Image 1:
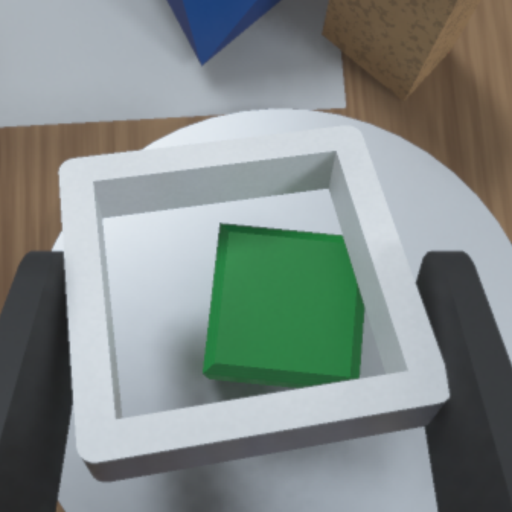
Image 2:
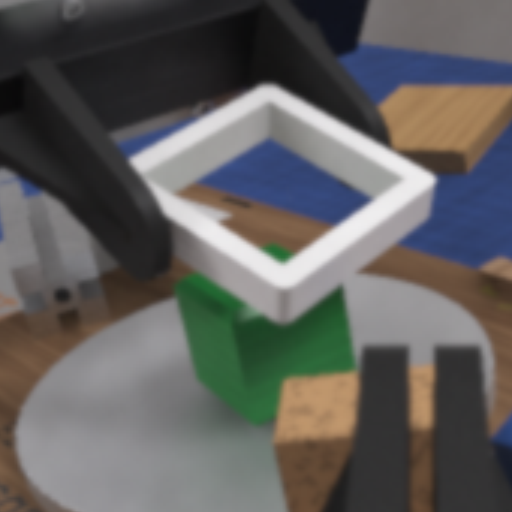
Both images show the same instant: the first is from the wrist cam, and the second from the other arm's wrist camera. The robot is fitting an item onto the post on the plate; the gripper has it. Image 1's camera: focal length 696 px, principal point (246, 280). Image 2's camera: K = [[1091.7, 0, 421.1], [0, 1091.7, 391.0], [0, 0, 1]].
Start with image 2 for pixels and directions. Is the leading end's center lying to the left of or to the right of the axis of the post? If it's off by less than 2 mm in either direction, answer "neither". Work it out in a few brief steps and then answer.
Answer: Leading end at (274, 213), post at (255, 275)
Gap along the axis ≈ 10.1 mm
Pushed straight on, it lands at (283, 258)
Its miss has a component of 30.7 px to the right
Scale that way ≈ 4.9 px/mm
Offset = 30.7 / 4.9 = 6.3 mm
Answer: right
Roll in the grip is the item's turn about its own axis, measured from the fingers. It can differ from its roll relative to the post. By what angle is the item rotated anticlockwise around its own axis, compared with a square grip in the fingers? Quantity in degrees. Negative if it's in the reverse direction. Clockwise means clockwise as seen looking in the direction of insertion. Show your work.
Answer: Across its leading end, its midline runs from (191, 162) to (363, 268)
Square in the fingers, that would run from (207, 155) to (347, 277)
So it's rolled about 11° anticlockwise
Answer: 11
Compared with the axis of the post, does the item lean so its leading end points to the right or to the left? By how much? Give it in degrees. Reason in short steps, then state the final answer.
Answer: Leading end at (274, 213)
10 mm back along its center line: (275, 173)
If it were straight, that would be at (265, 166)
The difference has a component of 8.4 px to the right
At about 5.1 px/mm, that's 8.4 / 5.1 = 1.6 mm
Its rear end leans asin(1.6 / 10) = 9° that way, so its leading end points to the left
Answer: left, 9 degrees
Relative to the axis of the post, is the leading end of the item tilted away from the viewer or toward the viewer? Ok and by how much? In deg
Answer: away, 18 degrees
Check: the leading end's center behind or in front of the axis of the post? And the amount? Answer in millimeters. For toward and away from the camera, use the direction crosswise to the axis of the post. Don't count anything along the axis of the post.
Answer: behind, 5.4 mm
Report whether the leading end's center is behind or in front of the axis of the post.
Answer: behind
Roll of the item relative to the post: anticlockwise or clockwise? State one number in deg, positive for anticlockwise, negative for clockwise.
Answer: 16
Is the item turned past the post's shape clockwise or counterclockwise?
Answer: counterclockwise
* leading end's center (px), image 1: (237, 302)
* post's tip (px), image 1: (288, 303)
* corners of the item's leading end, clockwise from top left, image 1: (70, 198), (349, 162), (437, 425), (90, 486)
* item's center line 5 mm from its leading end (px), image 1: (238, 285)
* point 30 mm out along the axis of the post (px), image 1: (304, 267)
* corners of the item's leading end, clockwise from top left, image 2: (107, 212), (267, 119), (433, 215), (283, 328)
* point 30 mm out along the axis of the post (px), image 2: (225, 131)
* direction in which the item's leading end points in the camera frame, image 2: [-0.12, 0.66, 0.74]
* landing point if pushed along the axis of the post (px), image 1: (238, 311)
